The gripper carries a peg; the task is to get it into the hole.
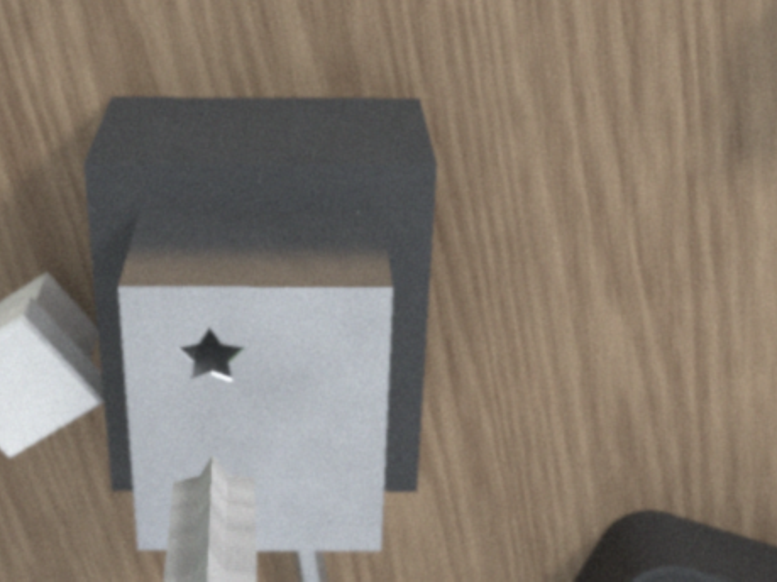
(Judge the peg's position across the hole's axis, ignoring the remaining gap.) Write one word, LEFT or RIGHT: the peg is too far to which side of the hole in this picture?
RIGHT
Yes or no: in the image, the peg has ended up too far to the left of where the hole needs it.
No
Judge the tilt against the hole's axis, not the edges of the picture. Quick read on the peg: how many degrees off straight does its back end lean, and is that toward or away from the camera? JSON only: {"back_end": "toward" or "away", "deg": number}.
{"back_end": "toward", "deg": 6}
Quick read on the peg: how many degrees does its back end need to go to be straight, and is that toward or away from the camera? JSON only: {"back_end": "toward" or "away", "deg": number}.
{"back_end": "away", "deg": 6}
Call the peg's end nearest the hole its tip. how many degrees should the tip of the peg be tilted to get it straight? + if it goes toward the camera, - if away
+6°
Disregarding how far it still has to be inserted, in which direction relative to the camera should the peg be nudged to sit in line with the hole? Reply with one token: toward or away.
away
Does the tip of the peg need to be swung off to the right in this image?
Yes.
